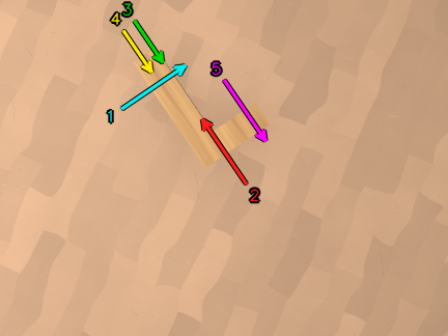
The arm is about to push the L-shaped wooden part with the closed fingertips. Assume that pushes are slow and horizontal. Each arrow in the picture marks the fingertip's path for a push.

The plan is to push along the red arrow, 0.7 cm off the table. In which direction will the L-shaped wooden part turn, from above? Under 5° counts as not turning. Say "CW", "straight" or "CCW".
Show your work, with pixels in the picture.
The push goes from [245, 183] to [203, 120].
In the picture, it goes mostly up.
The center of mass is at [198, 114].
The push's line passes through the center of mass.
Pushing up, through the center of mass, slides it with almost no turn.
Answer: straight
